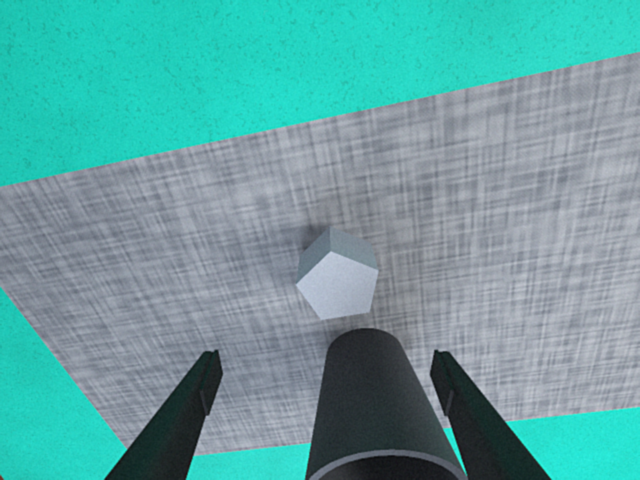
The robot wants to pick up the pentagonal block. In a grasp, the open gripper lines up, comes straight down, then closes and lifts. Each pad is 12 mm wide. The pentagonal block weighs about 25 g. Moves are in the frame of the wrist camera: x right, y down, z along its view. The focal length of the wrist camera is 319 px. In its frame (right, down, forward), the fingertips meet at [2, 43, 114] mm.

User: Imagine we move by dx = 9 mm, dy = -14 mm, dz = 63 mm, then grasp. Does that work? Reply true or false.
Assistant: true
